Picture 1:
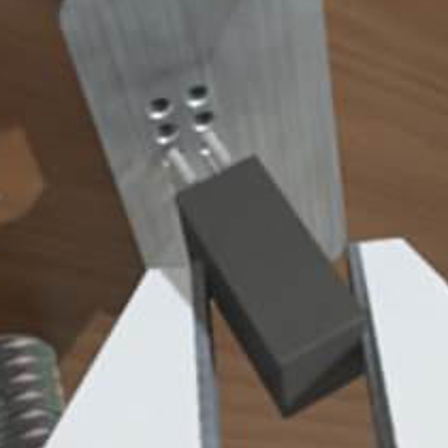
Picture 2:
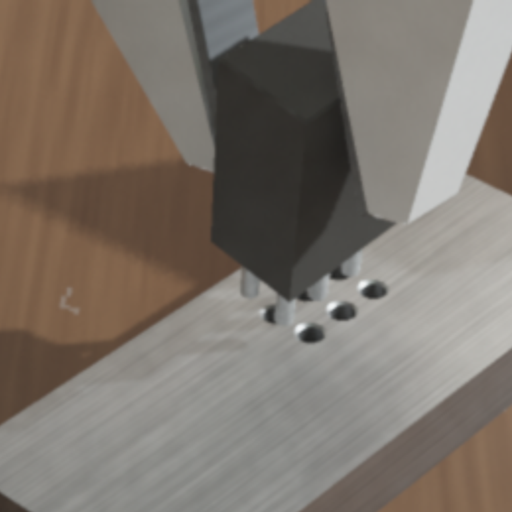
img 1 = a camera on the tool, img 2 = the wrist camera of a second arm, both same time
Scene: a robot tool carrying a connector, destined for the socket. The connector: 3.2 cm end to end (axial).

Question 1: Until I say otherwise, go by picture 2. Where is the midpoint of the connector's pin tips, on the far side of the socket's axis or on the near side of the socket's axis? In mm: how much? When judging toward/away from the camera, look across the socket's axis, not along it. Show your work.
Picture 2: leading end at (300, 280), socket at (324, 301)
Picture 1: leading end at (193, 167), socket at (185, 126)
Let g be the gap along the axis, d the offset away from picture 2's camera, and s the offset to the right in picture 2
s ≈ -2.6 mm
In picture 2 it looks 2.2 mm out along the axis: 0.79 g + 0.61 d = 2.2
In picture 1 it looks 5.2 mm out along the axis: 0.76 g - 0.51 d - 0.4 s = 5.2
Solving: g = 4.2 mm, d = -1.9 mm
=> Near side, 1.9 mm
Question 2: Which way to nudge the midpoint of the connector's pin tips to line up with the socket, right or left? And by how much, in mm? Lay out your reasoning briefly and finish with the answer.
Leading end at (300, 280), socket at (324, 301)
Gap along the axis ≈ 4.2 mm
Pushed straight in, it lands at (300, 312)
Its miss has a component of 24.0 px left
Scale that way ≈ 9.29 px/mm
Offset = 24.0 / 9.29 = 2.6 mm
=> Right, 2.6 mm
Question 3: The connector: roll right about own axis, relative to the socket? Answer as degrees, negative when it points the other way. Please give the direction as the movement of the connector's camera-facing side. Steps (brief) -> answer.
Across its leading end, its midline runs from (278, 263) to (322, 297)
Matched to the socket, that would run from (277, 264) to (322, 297)
So it's rolled about 1° left
=> -1
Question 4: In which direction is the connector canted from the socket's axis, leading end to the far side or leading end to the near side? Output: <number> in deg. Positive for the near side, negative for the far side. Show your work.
If it were straight, the connector would be seen about 53° from end-on
It's seen about 42° from end-on
Its rear end leans 53 - 42 = 11° to the near side, so its leading end points to the far side
=> -11
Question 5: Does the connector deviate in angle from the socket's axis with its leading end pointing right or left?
Left
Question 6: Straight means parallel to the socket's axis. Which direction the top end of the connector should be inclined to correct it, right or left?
It should be inclined to the left.
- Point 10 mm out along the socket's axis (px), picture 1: (206, 184)
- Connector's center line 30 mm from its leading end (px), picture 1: (315, 355)
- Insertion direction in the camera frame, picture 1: [-0.28, -0.68, 0.68]
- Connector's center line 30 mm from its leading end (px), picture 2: (321, 66)
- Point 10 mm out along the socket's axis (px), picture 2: (324, 225)
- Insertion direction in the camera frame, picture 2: [-0.02, 0.72, 0.70]
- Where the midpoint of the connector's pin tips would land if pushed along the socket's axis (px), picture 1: (184, 143)
